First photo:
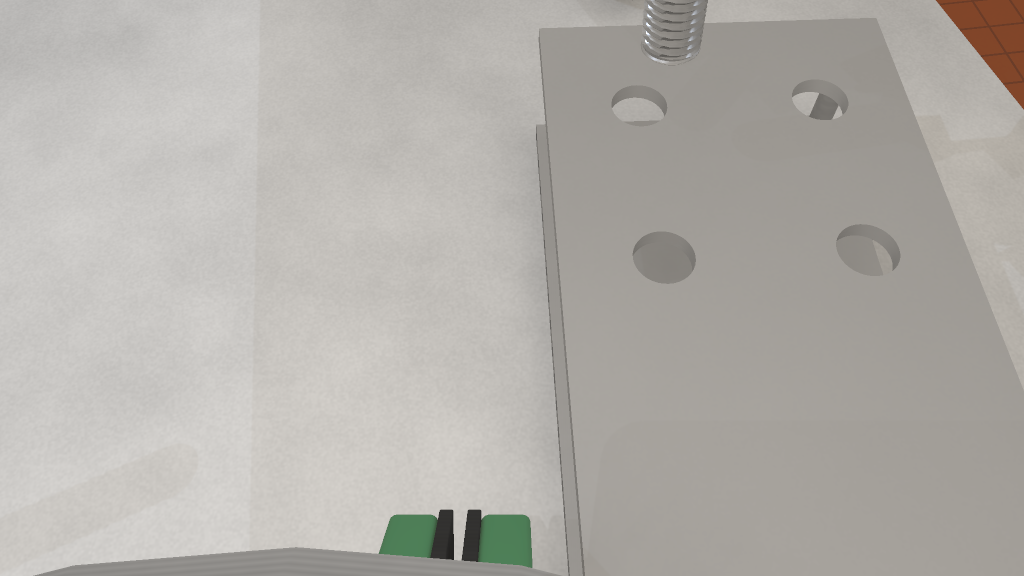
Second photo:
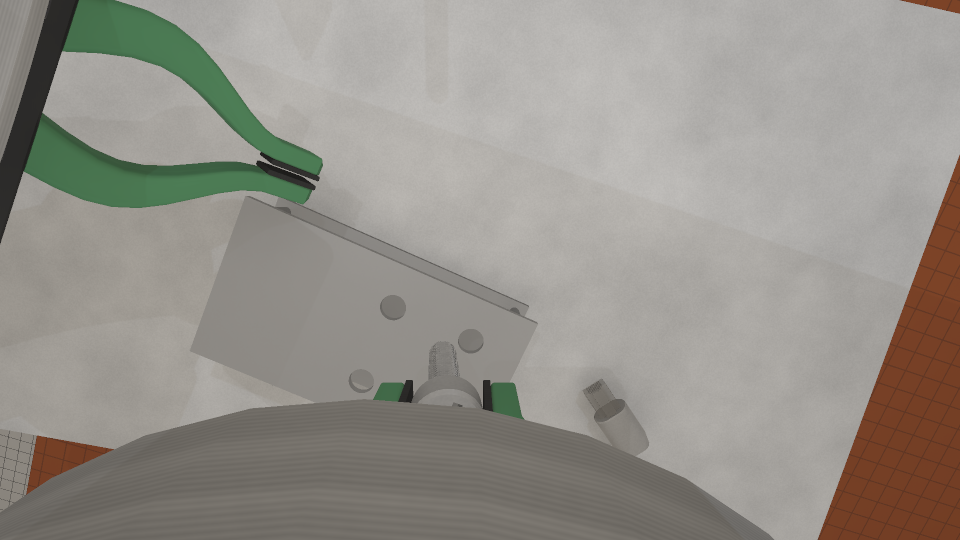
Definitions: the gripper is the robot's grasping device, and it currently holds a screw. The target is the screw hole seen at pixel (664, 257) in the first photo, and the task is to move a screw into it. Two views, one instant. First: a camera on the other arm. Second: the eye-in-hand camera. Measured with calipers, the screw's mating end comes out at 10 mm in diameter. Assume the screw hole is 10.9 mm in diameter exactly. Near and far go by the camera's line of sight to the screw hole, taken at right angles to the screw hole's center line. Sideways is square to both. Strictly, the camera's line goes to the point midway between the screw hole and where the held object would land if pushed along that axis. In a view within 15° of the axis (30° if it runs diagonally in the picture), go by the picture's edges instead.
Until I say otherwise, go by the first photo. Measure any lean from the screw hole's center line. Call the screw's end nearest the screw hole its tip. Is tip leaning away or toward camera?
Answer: toward
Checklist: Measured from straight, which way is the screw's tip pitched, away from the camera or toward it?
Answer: The tip is pitched 4° toward the camera.
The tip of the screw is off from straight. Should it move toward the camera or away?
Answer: away
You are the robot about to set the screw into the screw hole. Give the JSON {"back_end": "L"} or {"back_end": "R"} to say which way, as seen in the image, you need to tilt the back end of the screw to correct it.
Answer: {"back_end": "R"}
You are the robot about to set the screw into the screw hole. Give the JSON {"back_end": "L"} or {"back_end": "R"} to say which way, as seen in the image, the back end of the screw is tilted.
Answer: {"back_end": "L"}
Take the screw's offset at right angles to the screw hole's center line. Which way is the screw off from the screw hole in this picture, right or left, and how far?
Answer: Left, 7 mm
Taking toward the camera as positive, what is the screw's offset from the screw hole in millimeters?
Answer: -24 mm
